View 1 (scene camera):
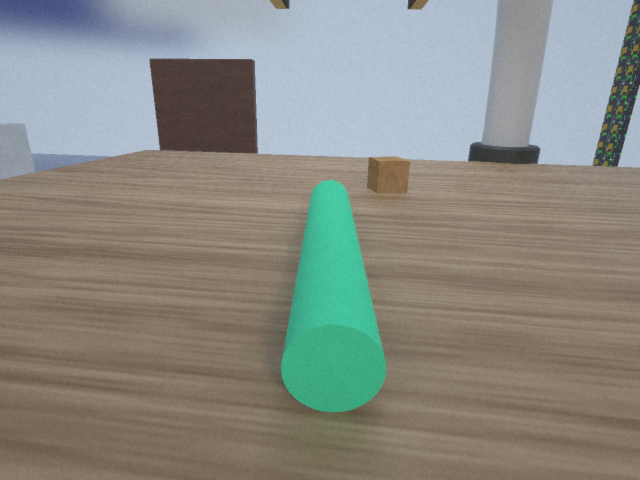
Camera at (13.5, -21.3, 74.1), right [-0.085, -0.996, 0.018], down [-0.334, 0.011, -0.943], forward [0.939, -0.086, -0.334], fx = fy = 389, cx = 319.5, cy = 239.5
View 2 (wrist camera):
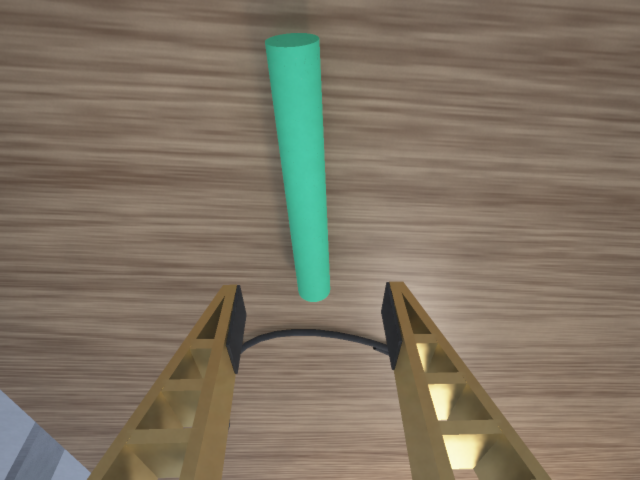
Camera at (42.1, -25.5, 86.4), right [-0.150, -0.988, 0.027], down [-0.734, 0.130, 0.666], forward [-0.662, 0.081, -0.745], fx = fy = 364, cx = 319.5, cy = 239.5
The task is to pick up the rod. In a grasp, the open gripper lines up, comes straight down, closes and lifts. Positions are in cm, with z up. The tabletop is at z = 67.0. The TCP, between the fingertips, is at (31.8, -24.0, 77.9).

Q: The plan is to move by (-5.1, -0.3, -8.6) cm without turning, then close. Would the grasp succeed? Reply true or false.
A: false

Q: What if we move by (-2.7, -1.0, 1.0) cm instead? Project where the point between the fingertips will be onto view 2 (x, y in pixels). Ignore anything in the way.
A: (350, 358)

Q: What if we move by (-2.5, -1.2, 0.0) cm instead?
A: (352, 333)

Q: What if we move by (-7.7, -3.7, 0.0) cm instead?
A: (412, 387)

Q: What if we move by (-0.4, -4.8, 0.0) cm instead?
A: (446, 290)

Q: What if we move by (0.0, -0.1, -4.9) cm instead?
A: (314, 215)

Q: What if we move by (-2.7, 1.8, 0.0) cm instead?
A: (282, 343)

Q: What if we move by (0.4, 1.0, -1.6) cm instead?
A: (286, 261)

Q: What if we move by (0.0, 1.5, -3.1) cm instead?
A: (277, 246)
